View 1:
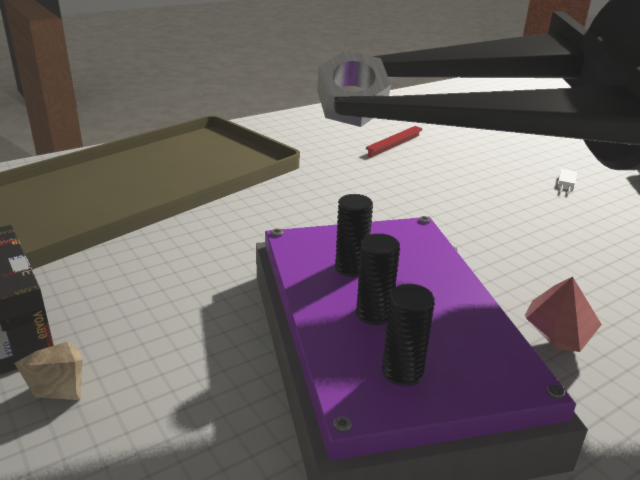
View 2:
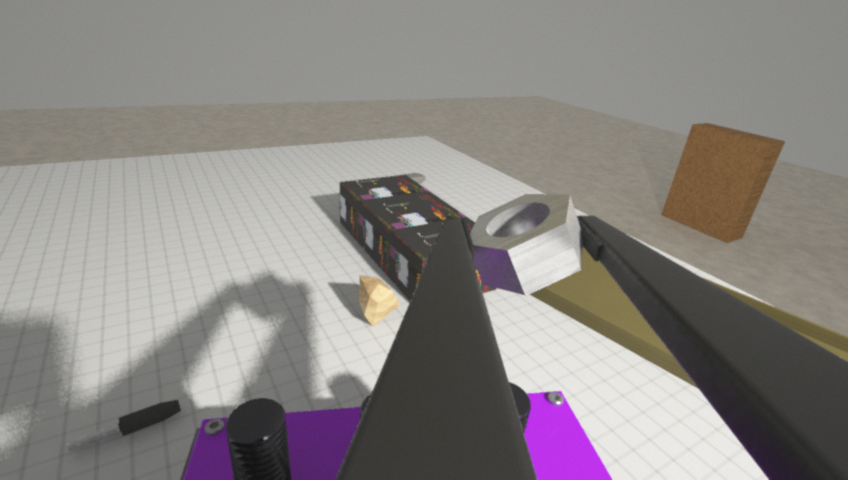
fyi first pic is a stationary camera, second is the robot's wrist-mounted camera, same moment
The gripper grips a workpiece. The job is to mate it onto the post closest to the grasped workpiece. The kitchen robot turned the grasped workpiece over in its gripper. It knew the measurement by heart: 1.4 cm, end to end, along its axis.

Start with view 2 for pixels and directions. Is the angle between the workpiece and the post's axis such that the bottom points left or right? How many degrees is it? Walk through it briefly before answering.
Bottom at (533, 262)
10 mm back along its center line: (521, 231)
If it were straight, that would be at (540, 228)
The difference has a component of 17.9 px left
At about 3.96 px/mm, that's 17.9 / 3.96 = 4.5 mm
Its rear end leans asin(4.5 / 10) = 27° that way, so its bottom points right
=> right, 27°
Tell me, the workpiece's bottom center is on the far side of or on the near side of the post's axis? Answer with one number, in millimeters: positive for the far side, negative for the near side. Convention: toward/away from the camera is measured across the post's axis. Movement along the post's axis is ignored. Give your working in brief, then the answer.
View 2: bottom at (533, 262), post at (505, 397)
View 1: bottom at (351, 100), post at (355, 201)
Let g be the gap along the axis, d the offset away from view 2's camera, and s the offset to the right in view 2
s ≈ -0.3 mm
In view 2 it looks 35.6 mm out along the axis: 0.72 g + 0.7 d = 35.6
In view 1 it looks -4.4 mm across the axis (right is positive): -0.98 d + 0.18 s = -4.4
Solving: g = 45.1 mm, d = 4.4 mm
=> 4.4
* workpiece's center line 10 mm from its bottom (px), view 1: (353, 82)
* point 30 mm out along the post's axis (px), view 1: (360, 137)
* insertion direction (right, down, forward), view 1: [-0.03, 0.86, 0.51]
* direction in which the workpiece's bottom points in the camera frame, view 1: [-0.02, 0.52, 0.85]
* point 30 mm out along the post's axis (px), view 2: (522, 318)
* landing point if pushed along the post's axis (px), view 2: (506, 387)
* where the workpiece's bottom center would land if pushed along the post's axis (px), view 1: (345, 199)
